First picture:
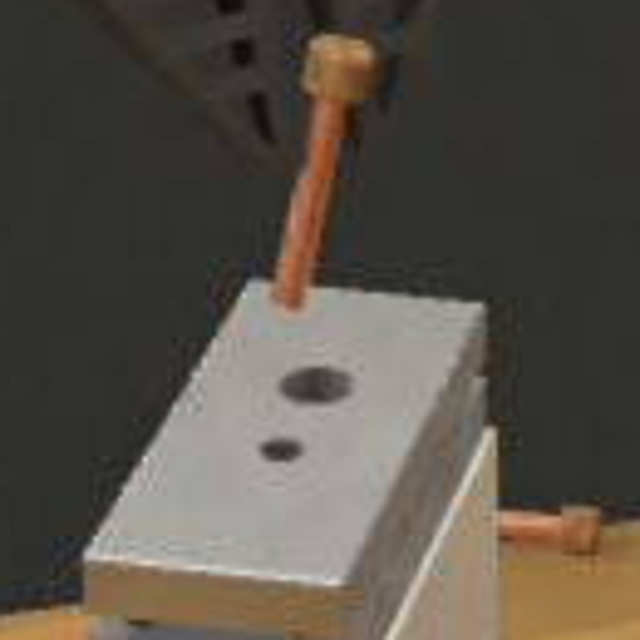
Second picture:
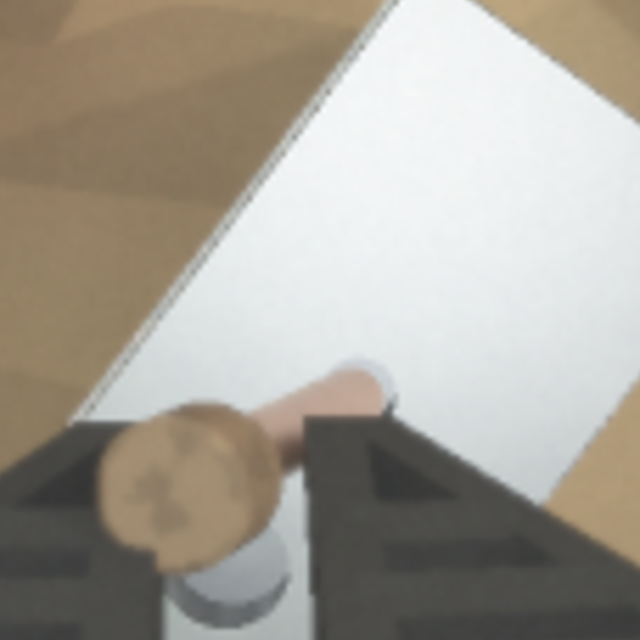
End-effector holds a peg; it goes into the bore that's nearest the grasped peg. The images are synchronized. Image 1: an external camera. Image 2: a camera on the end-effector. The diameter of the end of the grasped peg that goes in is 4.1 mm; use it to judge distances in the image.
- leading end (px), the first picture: [287, 301]
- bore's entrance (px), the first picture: [281, 450]
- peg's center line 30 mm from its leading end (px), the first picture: [339, 65]
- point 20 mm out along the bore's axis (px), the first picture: [277, 301]
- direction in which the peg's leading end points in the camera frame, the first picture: [-0.24, 0.92, 0.30]
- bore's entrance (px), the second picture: [358, 395]
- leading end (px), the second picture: [351, 399]
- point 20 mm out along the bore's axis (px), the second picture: [353, 441]
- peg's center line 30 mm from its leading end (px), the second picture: [187, 488]
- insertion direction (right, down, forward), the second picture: [0.08, 0.11, 0.99]
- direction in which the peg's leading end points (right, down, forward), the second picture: [0.32, 0.10, 0.94]
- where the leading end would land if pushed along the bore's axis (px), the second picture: [356, 357]
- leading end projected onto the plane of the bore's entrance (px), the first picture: [291, 460]
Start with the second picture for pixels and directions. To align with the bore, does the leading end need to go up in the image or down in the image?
down
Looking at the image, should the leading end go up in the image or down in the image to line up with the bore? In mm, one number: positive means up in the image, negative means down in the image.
-2.8
